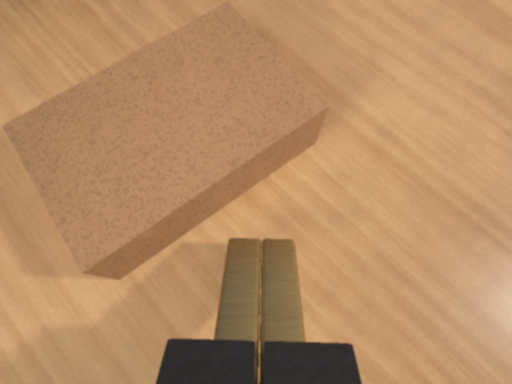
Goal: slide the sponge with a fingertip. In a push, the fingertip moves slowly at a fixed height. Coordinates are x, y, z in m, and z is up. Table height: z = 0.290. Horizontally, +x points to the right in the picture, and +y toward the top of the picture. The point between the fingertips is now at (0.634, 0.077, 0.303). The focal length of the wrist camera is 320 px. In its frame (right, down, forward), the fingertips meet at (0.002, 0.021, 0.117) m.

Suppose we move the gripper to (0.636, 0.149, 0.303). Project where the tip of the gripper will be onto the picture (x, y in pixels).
(264, 84)

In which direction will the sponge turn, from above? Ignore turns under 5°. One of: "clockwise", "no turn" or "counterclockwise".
counterclockwise

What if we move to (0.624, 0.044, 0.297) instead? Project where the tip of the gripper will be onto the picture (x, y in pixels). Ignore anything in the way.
(233, 346)

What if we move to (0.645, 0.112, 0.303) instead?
(289, 161)

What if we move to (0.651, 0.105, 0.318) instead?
(309, 160)

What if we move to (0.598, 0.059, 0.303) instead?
(157, 300)

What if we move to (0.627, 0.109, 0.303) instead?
(243, 169)
